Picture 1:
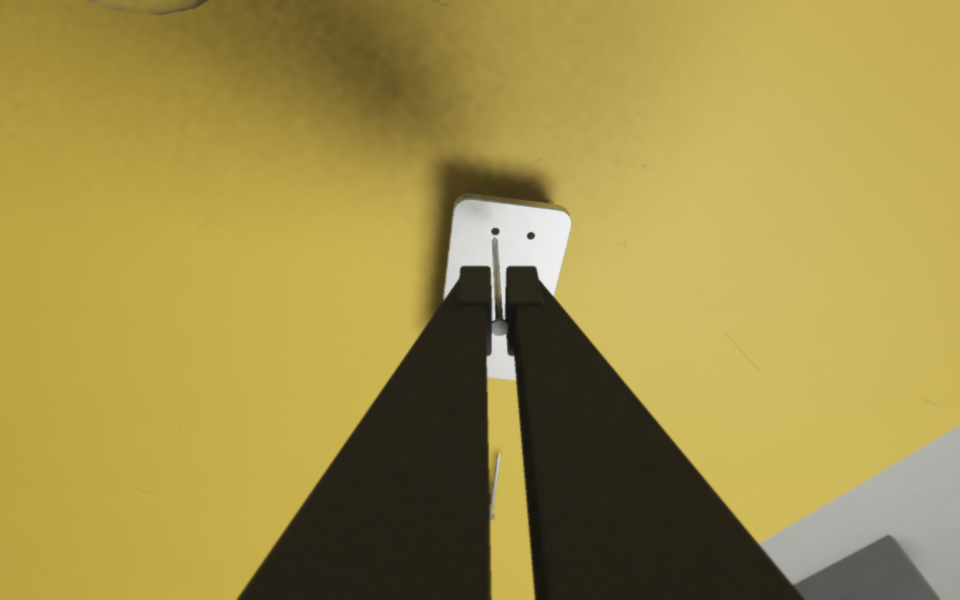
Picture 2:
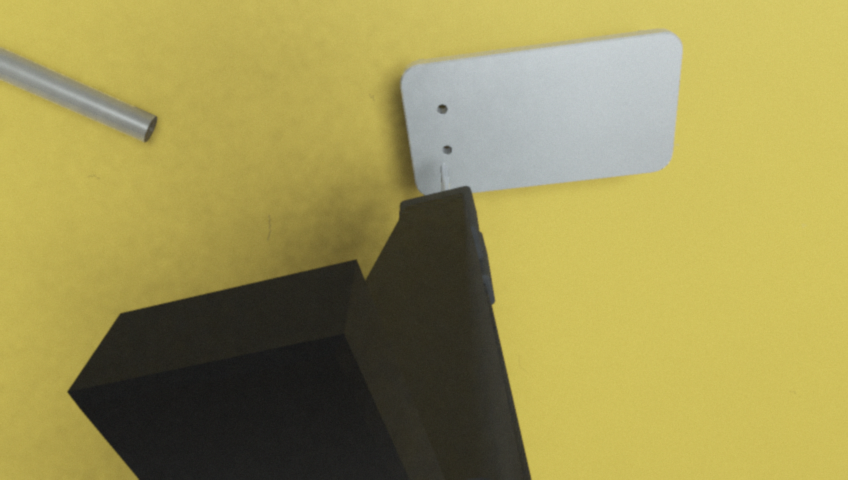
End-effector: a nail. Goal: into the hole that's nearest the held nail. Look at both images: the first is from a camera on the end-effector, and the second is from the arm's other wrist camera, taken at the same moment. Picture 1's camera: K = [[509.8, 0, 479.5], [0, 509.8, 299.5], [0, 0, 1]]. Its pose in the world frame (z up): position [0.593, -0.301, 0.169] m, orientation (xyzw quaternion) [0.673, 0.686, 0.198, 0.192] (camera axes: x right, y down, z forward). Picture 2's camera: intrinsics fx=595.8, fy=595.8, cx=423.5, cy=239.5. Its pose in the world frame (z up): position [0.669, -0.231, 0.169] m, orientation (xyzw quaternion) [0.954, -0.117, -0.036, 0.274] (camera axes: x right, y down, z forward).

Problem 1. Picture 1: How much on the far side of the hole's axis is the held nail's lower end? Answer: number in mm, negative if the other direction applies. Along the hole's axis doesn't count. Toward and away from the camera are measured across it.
-1.2
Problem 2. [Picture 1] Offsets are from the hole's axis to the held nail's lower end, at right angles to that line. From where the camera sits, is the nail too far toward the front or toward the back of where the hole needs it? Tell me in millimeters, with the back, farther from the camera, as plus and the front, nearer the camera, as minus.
-1.2 mm
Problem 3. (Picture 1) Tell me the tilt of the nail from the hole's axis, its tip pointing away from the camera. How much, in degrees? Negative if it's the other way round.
0
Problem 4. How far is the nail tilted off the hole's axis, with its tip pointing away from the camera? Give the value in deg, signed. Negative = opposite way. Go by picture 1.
0
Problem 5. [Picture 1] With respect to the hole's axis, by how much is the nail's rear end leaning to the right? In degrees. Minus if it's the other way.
0
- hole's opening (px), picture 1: [495, 231]
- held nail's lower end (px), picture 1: [494, 236]
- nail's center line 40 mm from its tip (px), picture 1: [498, 310]
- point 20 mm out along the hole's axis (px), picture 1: [497, 261]
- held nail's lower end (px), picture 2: [443, 162]
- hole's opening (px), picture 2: [447, 150]
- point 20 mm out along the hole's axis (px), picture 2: [449, 184]
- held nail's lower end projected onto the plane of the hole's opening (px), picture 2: [443, 152]
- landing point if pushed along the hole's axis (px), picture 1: [494, 228]
